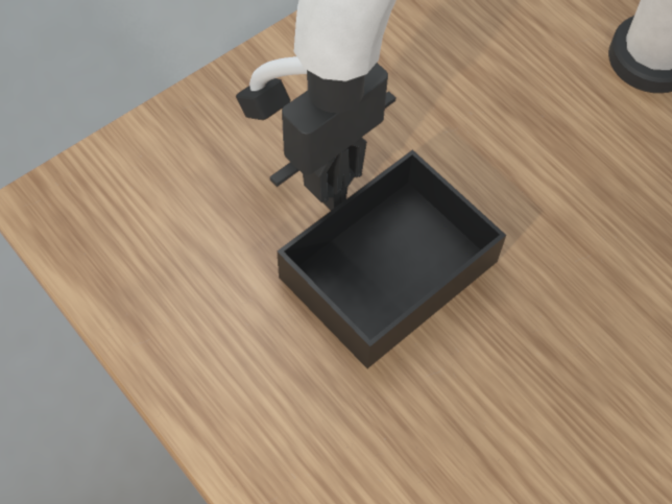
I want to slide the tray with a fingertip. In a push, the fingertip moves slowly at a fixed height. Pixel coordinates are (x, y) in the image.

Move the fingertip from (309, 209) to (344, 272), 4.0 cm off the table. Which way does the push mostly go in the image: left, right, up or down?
down

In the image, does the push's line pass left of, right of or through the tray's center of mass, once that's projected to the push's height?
Left of it

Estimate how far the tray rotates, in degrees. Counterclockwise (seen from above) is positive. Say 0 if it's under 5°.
30
